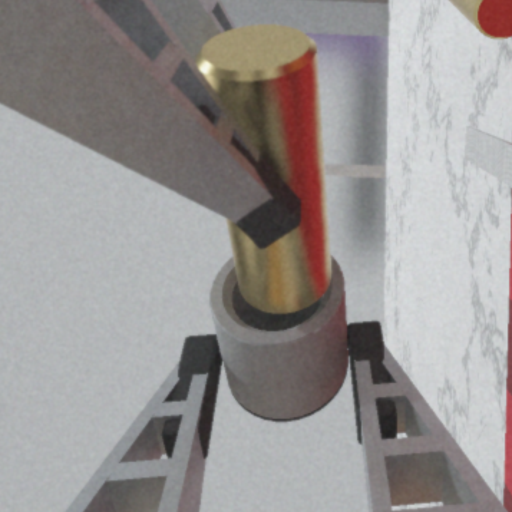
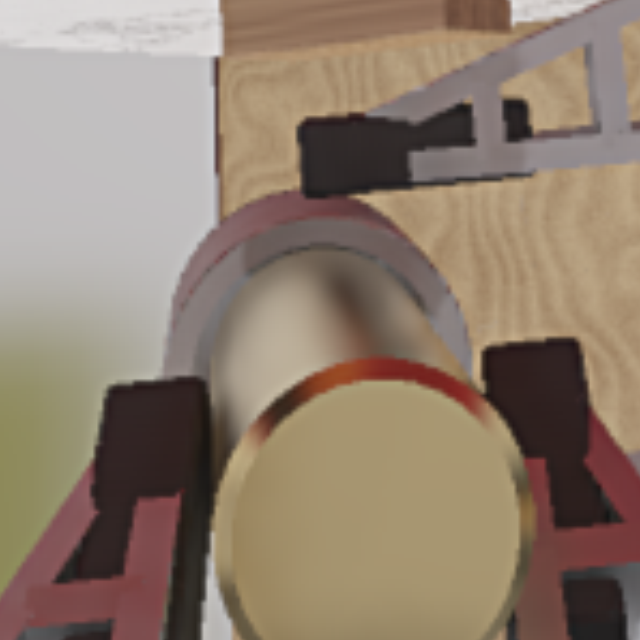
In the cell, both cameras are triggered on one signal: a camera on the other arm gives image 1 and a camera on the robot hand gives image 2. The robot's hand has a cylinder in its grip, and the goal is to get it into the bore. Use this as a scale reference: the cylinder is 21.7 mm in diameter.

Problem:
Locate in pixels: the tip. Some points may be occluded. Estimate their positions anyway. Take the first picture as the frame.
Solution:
x=285, y=278

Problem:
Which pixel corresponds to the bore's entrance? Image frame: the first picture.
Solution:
x=277, y=285

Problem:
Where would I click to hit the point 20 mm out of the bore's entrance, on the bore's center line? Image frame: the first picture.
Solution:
x=268, y=222

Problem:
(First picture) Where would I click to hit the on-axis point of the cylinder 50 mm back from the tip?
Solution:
x=261, y=92

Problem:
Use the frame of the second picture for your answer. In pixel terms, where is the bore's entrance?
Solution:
x=319, y=378

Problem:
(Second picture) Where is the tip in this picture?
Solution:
x=319, y=360

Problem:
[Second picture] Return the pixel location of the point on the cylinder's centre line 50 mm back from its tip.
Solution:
x=364, y=495

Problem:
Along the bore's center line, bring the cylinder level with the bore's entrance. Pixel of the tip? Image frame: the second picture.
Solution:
x=318, y=355

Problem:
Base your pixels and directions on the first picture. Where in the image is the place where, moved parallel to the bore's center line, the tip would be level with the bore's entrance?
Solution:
x=286, y=285

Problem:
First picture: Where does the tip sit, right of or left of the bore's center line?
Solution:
right

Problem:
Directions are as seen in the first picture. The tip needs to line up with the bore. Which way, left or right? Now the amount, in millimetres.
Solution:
left, 2.1 mm
